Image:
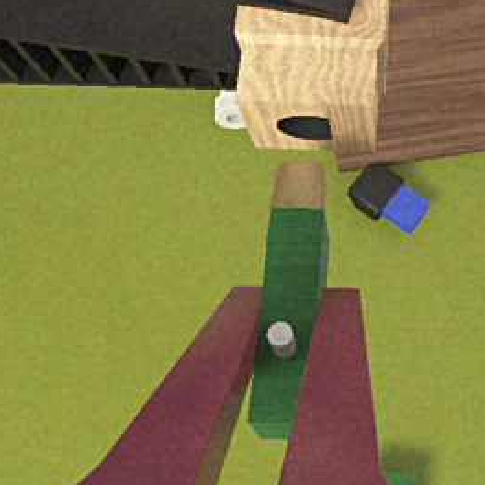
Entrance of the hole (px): (310, 128)
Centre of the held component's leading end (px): (306, 173)
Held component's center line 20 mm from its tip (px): (297, 268)
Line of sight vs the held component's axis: 65°
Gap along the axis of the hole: 10 mm
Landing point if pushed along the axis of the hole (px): (310, 127)
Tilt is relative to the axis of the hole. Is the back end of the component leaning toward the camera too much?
Yes
